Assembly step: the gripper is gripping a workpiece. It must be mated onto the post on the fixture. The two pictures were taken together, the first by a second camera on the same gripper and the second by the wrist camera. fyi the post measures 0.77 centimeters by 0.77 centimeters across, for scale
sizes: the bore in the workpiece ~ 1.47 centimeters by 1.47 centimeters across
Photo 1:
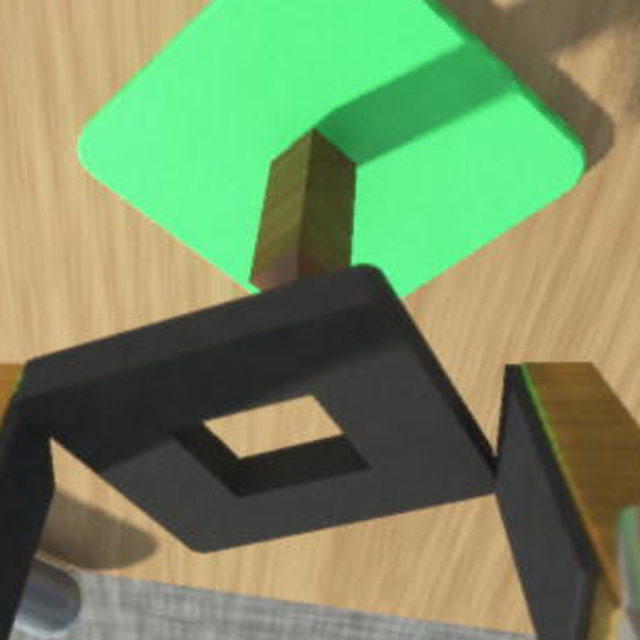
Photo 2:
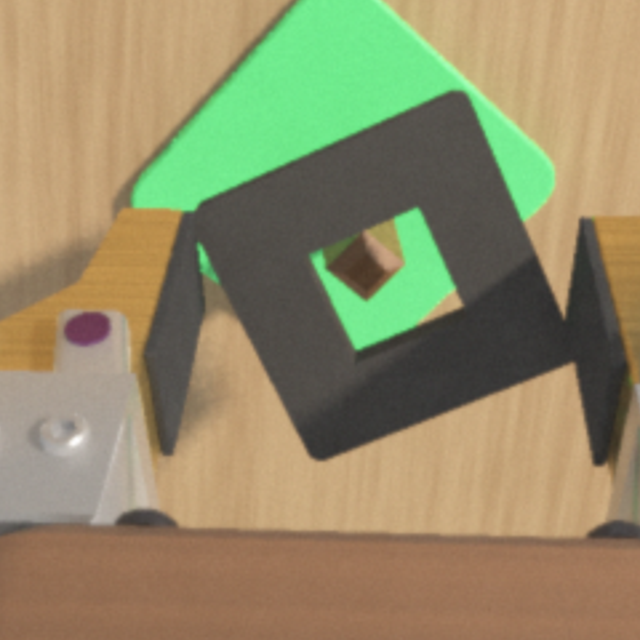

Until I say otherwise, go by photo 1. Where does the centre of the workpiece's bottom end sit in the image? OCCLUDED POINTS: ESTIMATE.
(272, 409)
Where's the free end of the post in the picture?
(297, 296)
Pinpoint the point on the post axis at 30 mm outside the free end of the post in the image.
(263, 570)
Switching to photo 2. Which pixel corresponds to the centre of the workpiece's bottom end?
(386, 275)
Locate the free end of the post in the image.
(366, 272)
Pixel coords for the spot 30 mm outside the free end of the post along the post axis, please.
(388, 396)
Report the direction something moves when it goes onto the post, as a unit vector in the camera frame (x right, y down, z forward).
[-0.06, -0.41, 0.91]
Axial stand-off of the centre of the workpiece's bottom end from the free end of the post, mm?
10.8 mm
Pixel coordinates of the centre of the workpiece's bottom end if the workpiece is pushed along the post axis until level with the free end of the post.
(378, 239)
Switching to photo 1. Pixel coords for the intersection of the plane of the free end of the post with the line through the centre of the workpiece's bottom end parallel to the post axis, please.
(283, 327)
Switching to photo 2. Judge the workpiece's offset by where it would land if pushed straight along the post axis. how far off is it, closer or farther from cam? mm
closer, 4.4 mm
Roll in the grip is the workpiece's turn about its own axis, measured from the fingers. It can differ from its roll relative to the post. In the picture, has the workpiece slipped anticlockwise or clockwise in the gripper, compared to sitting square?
anticlockwise
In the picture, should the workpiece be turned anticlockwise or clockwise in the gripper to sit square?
clockwise
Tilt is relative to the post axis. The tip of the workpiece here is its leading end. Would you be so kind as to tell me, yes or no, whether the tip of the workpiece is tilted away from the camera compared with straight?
Yes
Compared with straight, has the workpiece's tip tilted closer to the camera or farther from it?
Farther from the camera.
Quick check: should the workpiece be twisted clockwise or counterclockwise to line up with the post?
counterclockwise
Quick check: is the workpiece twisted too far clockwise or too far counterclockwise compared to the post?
clockwise
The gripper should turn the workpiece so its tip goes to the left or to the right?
So the tip goes to the left.
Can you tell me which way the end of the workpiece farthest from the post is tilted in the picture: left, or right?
Left
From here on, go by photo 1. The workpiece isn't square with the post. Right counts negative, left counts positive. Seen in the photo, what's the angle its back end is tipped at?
-6°
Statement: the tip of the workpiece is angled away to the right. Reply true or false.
false
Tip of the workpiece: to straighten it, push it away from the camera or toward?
Away
